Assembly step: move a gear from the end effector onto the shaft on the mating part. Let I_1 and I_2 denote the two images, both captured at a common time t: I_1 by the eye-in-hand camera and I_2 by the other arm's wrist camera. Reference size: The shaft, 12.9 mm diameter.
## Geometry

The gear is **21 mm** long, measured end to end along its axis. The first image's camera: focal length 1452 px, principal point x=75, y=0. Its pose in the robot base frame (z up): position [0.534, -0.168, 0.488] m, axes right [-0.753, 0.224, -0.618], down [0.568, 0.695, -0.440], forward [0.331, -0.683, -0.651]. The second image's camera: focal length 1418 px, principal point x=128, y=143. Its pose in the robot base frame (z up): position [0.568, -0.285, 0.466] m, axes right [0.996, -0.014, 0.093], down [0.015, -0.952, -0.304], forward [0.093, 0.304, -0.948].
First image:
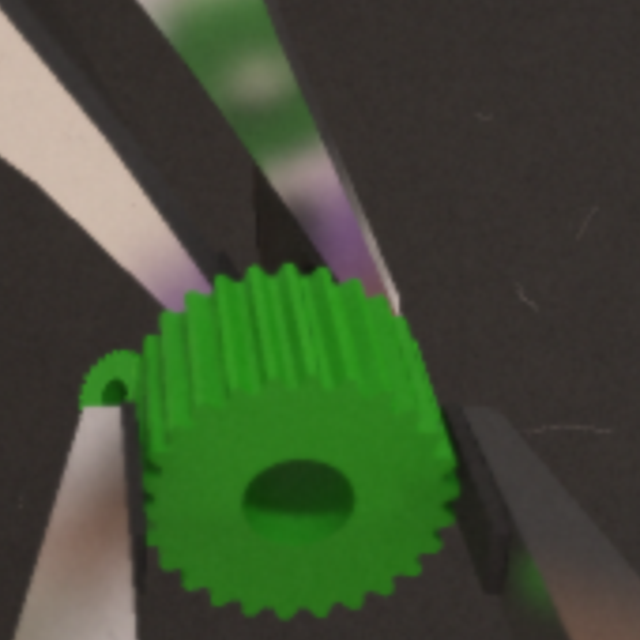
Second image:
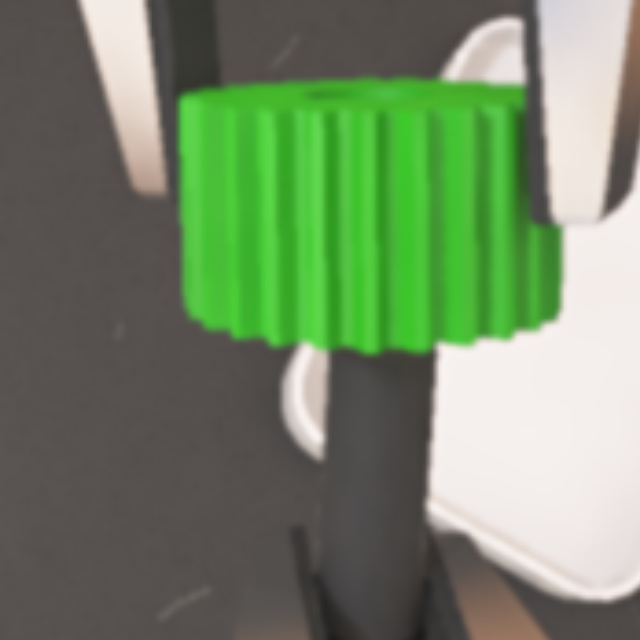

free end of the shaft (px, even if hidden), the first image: x=319, y=449
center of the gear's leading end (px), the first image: x=276, y=382
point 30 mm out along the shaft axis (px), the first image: x=336, y=618
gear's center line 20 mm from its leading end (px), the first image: x=296, y=494
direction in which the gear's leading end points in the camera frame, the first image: [0.01, -0.42, 0.91]
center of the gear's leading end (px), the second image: x=370, y=303
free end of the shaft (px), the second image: x=383, y=346
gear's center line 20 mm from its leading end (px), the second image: x=368, y=106
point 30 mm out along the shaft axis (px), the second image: x=398, y=92
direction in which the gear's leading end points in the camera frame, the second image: [0.03, 0.99, 0.12]
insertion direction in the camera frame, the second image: [-0.03, 0.99, 0.16]
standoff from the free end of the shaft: 11 mm
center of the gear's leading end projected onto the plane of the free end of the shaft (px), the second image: x=363, y=406
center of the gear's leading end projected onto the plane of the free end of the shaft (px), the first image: x=273, y=330
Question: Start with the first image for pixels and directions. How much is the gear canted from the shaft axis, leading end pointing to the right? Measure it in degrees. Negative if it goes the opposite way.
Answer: -4
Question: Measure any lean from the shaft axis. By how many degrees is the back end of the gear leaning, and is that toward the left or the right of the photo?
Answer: 4°, toward the right.
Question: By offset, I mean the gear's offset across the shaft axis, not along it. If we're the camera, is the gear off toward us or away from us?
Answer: toward us
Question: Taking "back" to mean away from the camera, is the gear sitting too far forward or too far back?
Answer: too far forward
